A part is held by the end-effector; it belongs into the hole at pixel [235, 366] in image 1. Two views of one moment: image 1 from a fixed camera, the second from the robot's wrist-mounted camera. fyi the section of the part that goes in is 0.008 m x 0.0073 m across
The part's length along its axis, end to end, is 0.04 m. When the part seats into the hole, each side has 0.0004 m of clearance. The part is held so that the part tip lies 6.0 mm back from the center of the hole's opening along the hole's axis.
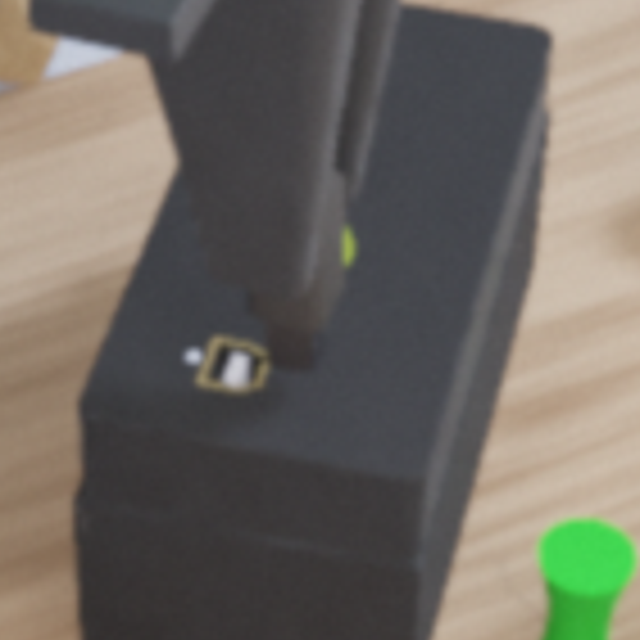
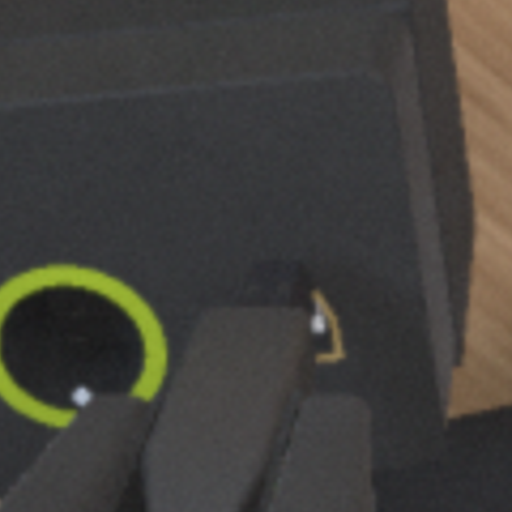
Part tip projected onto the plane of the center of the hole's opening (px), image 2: (289, 258)
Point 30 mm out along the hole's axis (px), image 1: (236, 228)
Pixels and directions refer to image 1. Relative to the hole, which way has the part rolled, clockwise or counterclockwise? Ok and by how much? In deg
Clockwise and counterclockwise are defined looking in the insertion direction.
Clockwise, 6.0°
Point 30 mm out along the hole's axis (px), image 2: (241, 506)
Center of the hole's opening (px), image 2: (296, 329)
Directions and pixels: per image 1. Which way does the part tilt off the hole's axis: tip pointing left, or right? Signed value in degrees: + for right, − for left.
1.5
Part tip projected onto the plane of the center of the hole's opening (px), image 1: (296, 381)
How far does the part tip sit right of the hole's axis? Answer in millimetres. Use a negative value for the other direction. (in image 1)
9.5
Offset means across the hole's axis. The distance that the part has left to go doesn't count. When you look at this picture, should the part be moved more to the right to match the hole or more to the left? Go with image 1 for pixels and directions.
left
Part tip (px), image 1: (296, 354)
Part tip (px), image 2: (280, 286)
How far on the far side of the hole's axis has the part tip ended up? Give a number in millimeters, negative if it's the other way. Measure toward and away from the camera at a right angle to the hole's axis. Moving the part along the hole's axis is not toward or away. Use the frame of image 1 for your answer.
-3.1
